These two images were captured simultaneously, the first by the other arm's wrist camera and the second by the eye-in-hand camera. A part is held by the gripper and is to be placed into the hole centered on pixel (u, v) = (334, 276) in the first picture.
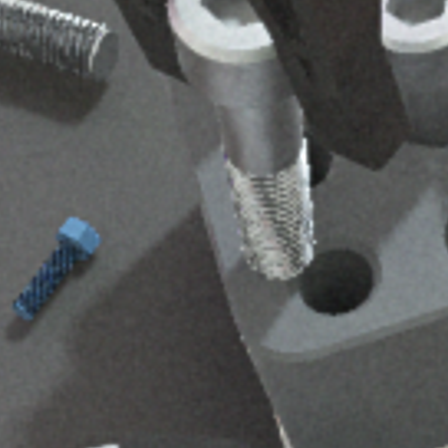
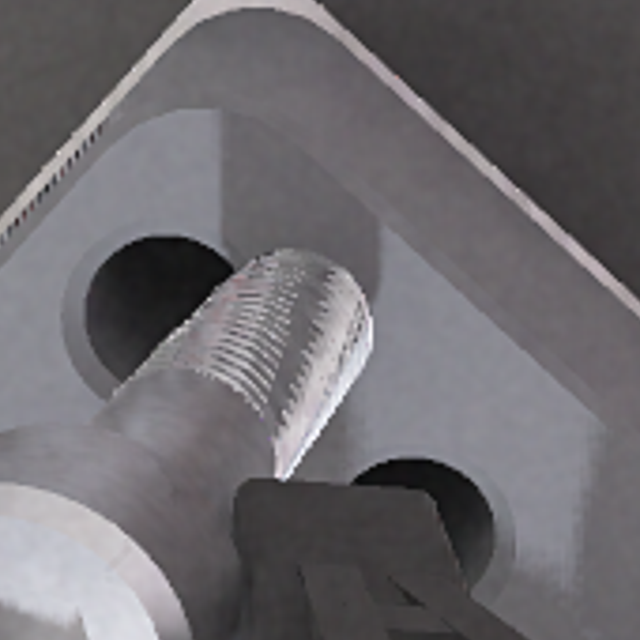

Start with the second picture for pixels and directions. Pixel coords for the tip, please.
(296, 323)
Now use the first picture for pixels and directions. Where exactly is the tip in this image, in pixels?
(279, 249)
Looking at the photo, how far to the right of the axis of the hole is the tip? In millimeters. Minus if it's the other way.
-7.2
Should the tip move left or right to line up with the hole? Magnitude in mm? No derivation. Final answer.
right, 7.2 mm
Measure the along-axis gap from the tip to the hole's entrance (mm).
2.2 mm
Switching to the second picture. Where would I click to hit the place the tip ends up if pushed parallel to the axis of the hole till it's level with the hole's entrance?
(297, 316)
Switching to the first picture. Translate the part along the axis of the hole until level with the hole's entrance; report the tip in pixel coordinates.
(281, 256)
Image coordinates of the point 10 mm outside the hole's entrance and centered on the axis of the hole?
(324, 244)
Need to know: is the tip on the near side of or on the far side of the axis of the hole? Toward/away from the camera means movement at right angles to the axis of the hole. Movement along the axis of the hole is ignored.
far side
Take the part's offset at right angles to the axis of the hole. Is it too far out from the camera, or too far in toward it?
Too far out from the camera, 7.1 mm.
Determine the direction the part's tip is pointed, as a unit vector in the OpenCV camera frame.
[-0.02, 0.35, 0.94]
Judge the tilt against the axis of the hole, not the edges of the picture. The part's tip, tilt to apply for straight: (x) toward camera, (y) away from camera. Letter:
x
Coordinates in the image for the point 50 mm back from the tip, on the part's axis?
(253, 74)
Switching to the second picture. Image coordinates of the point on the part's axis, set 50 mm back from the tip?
(106, 552)
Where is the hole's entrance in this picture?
(165, 322)
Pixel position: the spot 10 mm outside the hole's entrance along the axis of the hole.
(149, 357)
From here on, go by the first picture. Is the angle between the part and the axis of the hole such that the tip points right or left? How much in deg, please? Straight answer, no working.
left, 6°
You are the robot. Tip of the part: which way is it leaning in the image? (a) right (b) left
b
